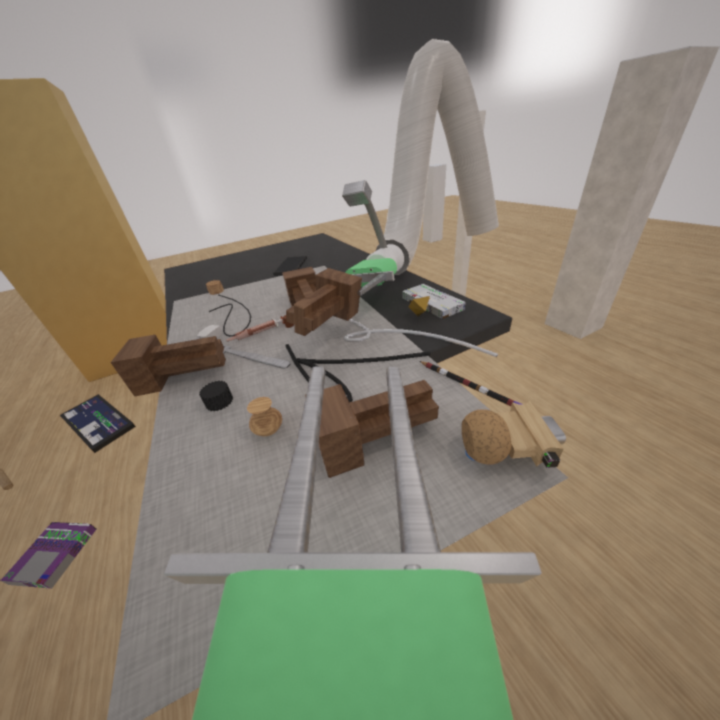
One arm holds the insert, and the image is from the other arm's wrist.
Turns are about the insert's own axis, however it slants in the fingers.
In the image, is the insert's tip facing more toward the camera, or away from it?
toward
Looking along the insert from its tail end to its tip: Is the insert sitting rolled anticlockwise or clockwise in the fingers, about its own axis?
anticlockwise
